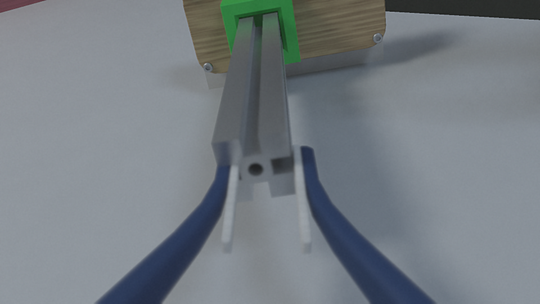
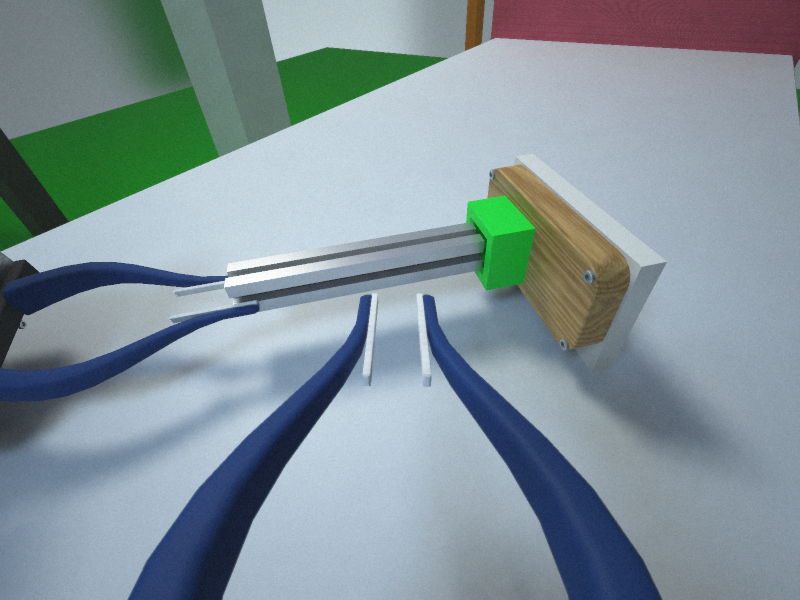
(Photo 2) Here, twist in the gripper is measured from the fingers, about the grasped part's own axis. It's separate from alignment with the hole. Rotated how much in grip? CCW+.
+10°

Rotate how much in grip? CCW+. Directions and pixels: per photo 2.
-10°

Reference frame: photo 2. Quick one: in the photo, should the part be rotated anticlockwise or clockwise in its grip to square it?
It should be rotated clockwise in its grip.
